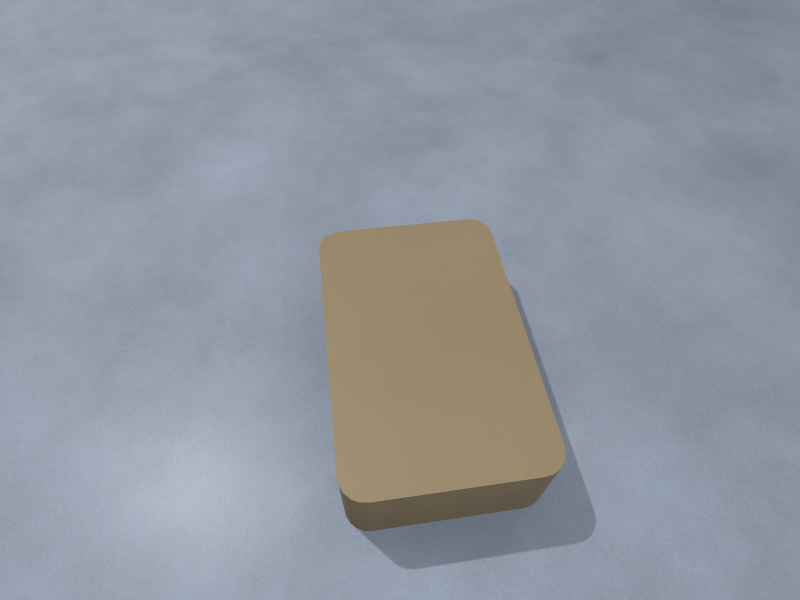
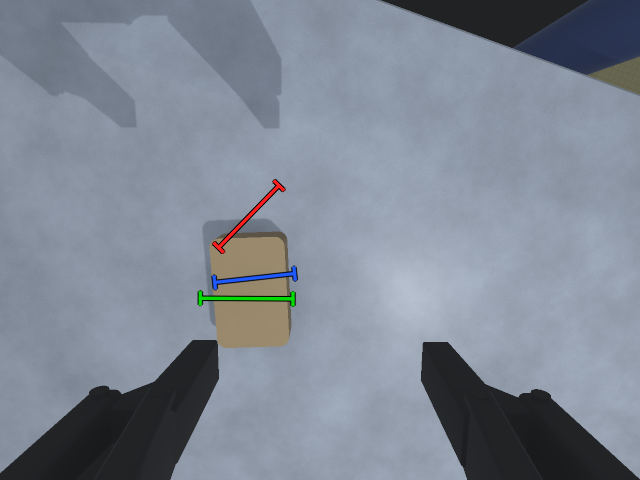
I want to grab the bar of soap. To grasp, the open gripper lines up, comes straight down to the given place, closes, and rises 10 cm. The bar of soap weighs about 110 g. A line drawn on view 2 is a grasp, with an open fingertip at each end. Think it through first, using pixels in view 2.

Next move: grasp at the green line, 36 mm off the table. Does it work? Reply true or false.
Open fingertips: [200, 298] and [292, 298]
Way in: clear.
Between the pads: nothing. They close 10 mm short of it.
Answer: false
